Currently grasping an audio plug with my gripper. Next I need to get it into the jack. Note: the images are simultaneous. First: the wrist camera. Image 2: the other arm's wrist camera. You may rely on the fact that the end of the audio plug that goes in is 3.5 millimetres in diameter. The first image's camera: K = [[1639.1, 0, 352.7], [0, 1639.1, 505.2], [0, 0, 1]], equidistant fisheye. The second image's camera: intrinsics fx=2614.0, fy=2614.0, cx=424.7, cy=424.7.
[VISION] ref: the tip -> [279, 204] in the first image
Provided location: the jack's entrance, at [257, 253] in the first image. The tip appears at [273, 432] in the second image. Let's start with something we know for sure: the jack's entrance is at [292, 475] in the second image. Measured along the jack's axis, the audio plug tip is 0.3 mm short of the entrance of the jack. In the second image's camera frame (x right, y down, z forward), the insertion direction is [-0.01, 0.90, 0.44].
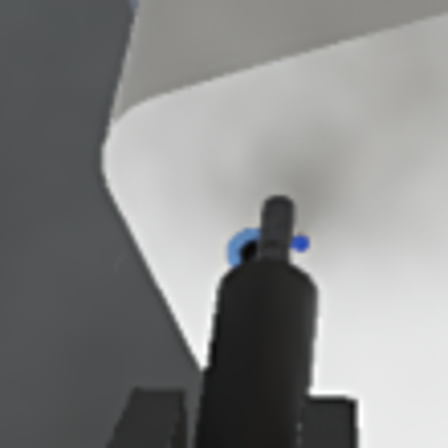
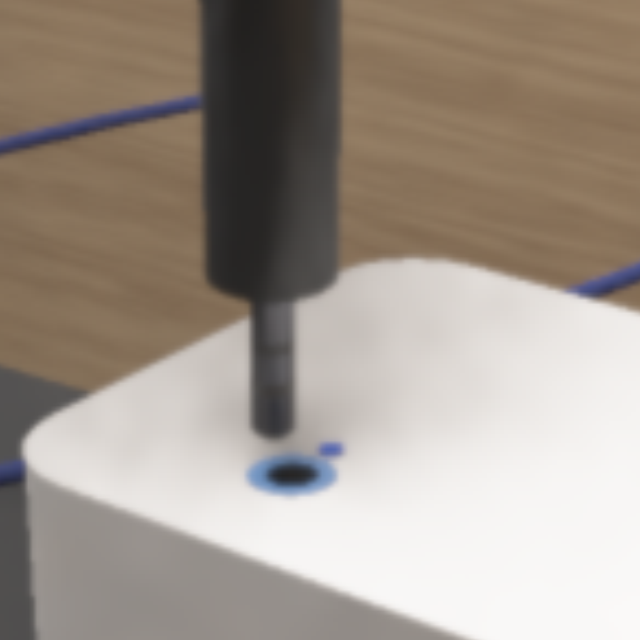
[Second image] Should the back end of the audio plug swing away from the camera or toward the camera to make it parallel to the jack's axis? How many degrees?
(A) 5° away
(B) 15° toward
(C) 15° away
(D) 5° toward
A

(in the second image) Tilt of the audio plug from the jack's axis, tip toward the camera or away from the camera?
Away
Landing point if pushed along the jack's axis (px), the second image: [273, 435]
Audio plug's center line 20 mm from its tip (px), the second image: [271, 199]
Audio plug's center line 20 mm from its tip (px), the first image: [263, 339]

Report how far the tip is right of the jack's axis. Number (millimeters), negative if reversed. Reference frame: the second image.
-1.4

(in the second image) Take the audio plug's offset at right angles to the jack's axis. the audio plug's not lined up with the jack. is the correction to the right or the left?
to the right
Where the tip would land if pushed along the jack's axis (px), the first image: [279, 203]

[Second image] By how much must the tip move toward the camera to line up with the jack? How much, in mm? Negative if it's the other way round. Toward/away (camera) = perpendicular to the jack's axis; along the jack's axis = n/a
6.9

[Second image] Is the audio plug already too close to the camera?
No
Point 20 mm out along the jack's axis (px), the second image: [288, 227]
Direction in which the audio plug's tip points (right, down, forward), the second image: [-0.02, 0.86, 0.51]
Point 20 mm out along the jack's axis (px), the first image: [246, 377]

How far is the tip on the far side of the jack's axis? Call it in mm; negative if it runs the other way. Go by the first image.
-6.8

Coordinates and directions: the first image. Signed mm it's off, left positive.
-1.8 mm

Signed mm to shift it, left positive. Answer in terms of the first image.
1.8 mm
